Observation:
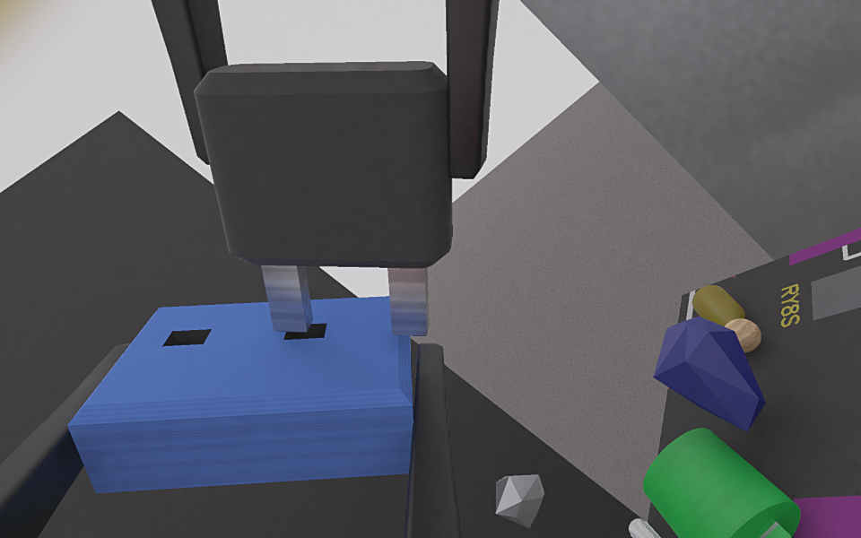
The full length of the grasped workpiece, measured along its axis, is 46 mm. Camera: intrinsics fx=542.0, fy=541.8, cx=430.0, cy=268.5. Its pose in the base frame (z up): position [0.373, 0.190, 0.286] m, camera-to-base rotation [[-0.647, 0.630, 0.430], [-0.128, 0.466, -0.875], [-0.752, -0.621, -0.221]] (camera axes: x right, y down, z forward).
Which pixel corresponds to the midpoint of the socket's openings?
[246, 334]
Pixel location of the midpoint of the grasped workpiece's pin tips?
[351, 329]
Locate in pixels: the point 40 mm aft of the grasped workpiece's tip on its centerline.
[327, 107]
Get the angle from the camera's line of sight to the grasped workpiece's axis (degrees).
57°
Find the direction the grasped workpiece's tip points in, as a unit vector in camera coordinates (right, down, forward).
[0.02, 0.89, 0.46]
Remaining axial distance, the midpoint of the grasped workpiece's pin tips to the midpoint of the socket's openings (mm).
1.3 mm
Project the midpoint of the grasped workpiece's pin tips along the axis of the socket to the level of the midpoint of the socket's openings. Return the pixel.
[352, 335]
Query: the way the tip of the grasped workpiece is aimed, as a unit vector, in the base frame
[0.74, 0.00, -0.67]
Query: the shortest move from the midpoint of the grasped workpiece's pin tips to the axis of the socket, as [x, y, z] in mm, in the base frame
[13.5, 1.5, 14.8]
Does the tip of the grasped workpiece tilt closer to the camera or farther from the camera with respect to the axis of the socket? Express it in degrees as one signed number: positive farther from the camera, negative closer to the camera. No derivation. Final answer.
1
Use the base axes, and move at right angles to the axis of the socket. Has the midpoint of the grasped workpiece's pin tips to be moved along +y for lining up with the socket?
Yes
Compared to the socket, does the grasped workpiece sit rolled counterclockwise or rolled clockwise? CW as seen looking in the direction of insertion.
Clockwise
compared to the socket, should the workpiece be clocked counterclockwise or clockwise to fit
counterclockwise
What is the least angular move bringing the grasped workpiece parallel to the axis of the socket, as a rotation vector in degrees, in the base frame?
[1, 0, 1]
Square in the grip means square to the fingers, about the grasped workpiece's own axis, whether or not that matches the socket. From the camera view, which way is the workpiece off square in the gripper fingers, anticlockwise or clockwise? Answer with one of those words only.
anticlockwise
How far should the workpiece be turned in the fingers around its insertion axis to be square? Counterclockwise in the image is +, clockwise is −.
-9°
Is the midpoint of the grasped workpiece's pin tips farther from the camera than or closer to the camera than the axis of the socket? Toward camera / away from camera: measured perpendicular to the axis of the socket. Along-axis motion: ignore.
Closer
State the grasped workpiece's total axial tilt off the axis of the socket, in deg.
1°
